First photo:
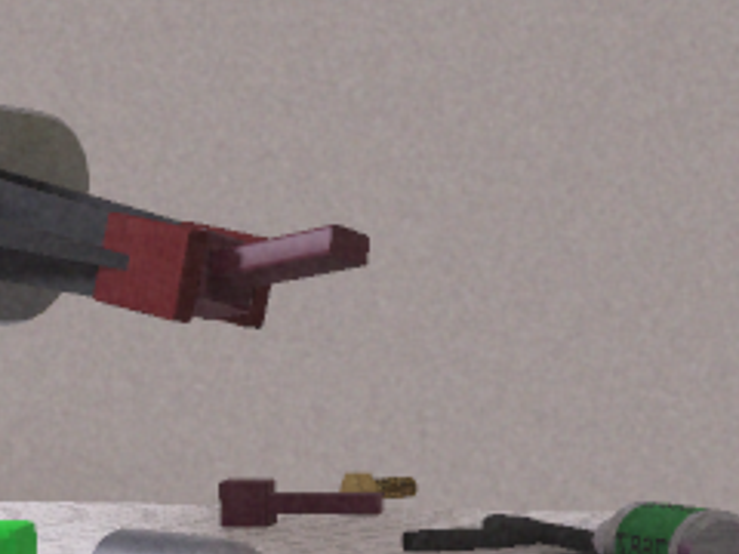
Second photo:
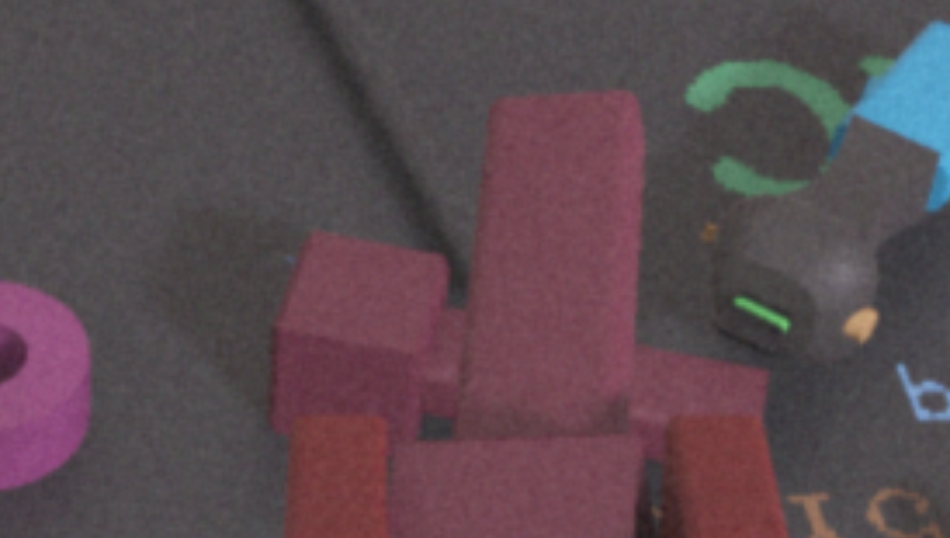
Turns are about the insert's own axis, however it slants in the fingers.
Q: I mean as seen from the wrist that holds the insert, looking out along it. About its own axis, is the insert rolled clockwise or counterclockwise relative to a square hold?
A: Counterclockwise
